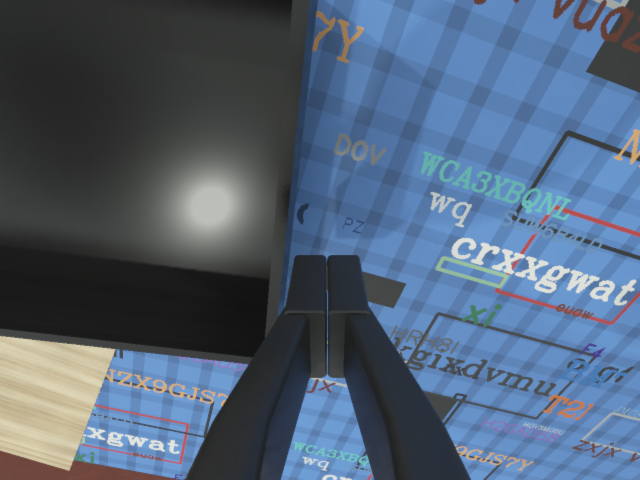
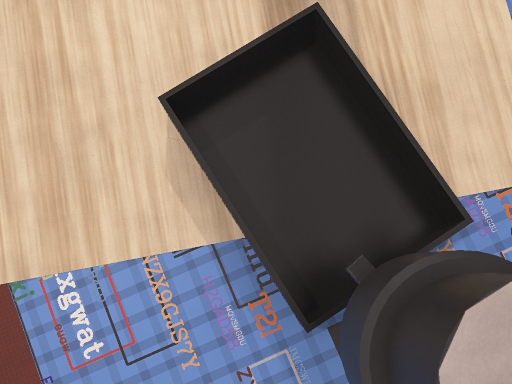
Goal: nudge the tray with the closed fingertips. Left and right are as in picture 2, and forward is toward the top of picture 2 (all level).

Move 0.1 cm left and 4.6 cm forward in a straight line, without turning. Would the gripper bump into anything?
Yes
